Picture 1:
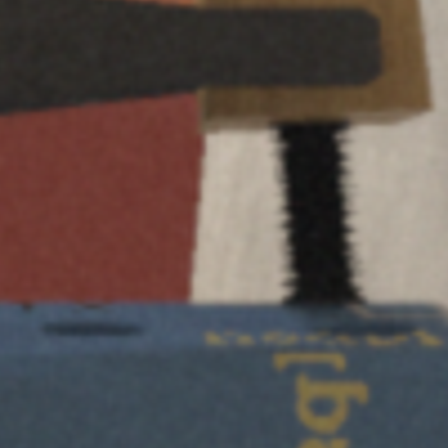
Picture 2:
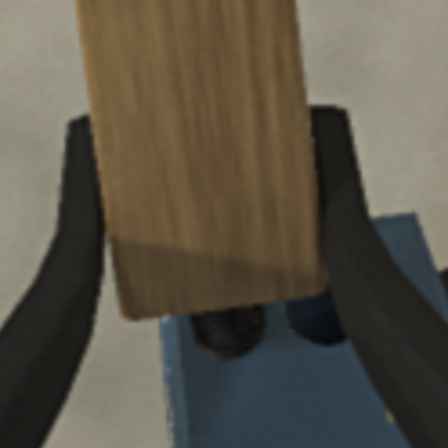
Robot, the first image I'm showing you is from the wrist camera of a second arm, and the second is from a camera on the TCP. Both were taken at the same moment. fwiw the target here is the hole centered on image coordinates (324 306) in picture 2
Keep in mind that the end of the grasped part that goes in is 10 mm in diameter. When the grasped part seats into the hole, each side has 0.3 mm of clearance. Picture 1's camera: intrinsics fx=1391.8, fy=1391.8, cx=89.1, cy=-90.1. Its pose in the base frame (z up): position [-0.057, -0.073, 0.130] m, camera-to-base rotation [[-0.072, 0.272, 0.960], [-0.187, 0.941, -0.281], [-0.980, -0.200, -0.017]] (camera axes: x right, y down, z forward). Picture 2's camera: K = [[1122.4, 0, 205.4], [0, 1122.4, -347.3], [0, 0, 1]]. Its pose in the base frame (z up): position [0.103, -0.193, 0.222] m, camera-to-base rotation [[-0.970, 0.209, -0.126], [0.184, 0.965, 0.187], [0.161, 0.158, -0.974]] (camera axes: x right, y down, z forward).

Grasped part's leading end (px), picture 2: (228, 325)
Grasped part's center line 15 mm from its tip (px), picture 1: (312, 167)
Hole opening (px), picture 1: (358, 327)
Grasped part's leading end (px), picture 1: (323, 304)
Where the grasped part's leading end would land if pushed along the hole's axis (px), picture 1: (323, 309)
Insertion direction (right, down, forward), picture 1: [0.00, 0.99, -0.14]
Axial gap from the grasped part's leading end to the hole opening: 0.6 mm
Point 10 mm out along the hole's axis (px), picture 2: (325, 250)
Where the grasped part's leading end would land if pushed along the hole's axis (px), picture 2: (229, 328)
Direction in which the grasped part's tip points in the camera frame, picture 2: [0.09, 0.91, 0.40]
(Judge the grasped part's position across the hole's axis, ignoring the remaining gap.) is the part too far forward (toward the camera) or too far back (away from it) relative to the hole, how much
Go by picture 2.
too far forward, 3.7 mm
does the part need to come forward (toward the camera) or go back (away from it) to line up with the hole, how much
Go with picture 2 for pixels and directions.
back, 3.7 mm
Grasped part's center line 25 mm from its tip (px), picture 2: (211, 188)
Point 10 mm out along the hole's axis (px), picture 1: (355, 226)
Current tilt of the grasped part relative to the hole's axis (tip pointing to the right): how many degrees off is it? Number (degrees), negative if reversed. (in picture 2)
4
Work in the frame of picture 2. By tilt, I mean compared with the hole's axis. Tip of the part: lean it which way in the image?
Left
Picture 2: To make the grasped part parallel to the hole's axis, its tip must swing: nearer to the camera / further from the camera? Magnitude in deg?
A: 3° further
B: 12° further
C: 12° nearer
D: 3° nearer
D
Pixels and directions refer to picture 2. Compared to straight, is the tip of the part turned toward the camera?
No
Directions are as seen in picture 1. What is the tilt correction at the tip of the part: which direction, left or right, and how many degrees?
Left, 3°
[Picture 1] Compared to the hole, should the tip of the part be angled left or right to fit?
Left.
